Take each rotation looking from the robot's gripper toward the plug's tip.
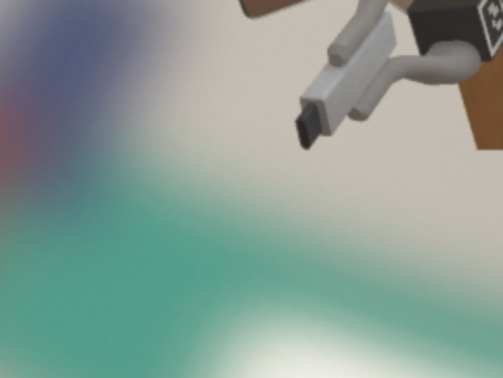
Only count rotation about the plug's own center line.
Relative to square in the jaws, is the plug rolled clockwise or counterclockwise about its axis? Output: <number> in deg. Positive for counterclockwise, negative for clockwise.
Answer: +7
